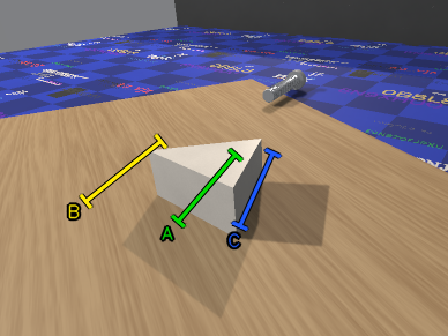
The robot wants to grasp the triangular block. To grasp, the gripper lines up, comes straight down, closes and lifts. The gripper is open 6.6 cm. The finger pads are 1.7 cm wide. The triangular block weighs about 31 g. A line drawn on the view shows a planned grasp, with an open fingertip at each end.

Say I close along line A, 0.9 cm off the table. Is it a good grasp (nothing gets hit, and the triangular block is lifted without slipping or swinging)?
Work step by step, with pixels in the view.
Open fingertips: (178, 221) and (235, 154)
Way in: clear.
The fingers overlap it by 1.7 cm from their tips.
Width at the pads: 3.6 cm
Once gripped, the pads press on it about 25° from head-on.
Weight: about 31 g
Center of mass: (216, 180), 0.4 cm horizontally from the middle of where it's gripped
The pads can hold that.
Answer: Yes.
